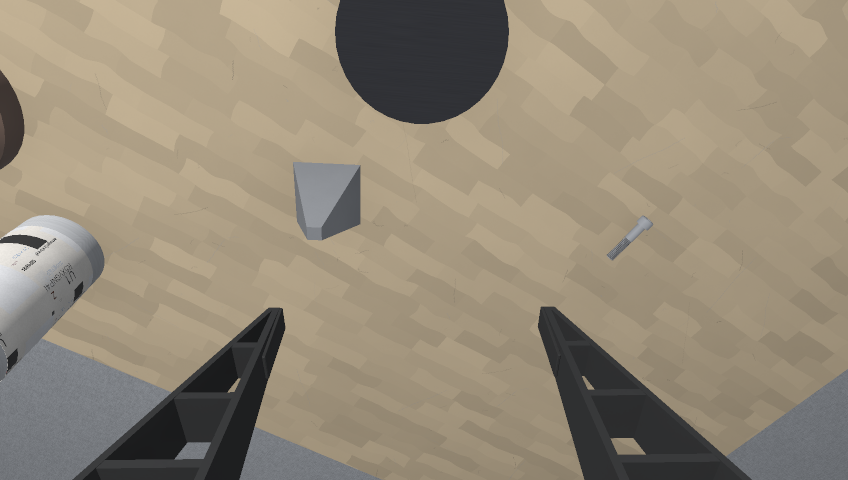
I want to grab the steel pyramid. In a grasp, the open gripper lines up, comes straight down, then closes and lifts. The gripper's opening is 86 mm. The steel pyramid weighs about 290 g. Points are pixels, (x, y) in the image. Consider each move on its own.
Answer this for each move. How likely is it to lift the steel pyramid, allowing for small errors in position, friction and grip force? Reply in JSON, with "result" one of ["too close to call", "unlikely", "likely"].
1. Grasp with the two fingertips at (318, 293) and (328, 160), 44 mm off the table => {"result": "likely"}
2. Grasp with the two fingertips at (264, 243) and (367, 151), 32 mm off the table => {"result": "unlikely"}
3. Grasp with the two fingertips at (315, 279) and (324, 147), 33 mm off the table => {"result": "likely"}
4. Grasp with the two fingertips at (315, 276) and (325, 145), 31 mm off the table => {"result": "likely"}
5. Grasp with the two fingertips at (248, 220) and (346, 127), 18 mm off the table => {"result": "unlikely"}
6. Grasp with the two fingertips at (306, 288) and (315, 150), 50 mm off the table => {"result": "likely"}
